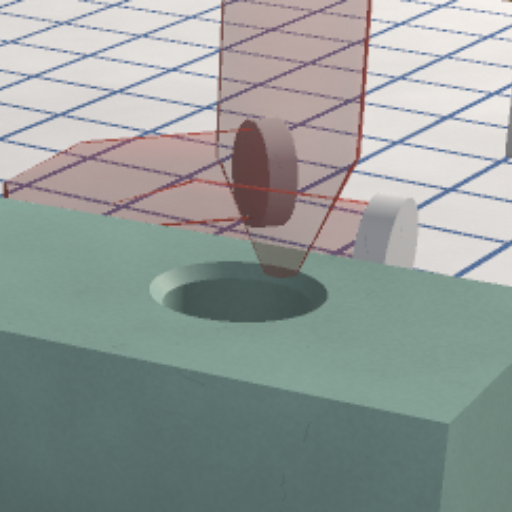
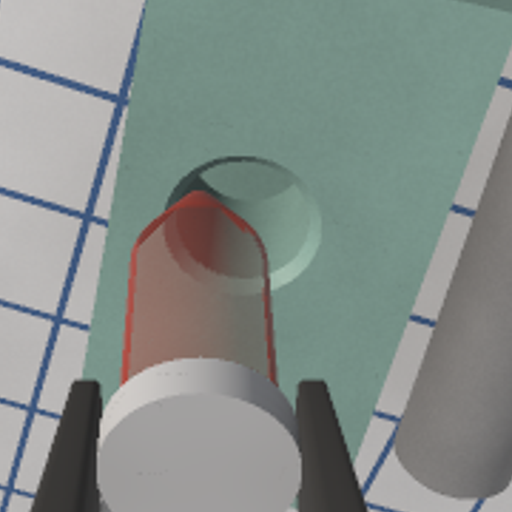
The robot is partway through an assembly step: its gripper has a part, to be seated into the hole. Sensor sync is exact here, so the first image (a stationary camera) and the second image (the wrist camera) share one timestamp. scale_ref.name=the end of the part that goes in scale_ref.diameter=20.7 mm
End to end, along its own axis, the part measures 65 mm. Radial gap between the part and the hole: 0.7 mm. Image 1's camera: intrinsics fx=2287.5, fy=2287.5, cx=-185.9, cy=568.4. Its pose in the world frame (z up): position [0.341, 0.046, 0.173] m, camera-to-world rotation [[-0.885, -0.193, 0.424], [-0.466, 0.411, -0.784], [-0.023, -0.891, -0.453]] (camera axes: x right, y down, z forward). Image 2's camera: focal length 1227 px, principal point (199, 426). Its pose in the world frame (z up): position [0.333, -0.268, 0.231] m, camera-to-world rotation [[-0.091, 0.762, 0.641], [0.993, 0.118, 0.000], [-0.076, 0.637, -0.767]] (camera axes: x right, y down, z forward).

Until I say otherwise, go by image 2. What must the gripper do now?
Swing the part's rear end 4° left, pivoting on its tip. Shift the part 7 mm right and 4 mm to the far side. Then slide it straight in.
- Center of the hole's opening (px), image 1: (238, 290)
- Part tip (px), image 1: (280, 270)
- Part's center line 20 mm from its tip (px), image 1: (288, 143)
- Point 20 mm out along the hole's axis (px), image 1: (246, 159)
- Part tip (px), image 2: (199, 204)
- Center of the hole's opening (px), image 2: (242, 228)
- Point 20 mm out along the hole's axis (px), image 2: (235, 295)
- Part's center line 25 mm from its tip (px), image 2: (199, 290)
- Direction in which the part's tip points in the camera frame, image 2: [0.00, -0.64, 0.77]
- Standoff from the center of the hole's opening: 1 mm
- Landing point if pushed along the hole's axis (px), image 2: (199, 200)
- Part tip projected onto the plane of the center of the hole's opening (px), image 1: (280, 279)
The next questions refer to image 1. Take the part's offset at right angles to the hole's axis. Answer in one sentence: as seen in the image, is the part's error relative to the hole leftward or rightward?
Its error is rightward.
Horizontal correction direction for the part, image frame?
left
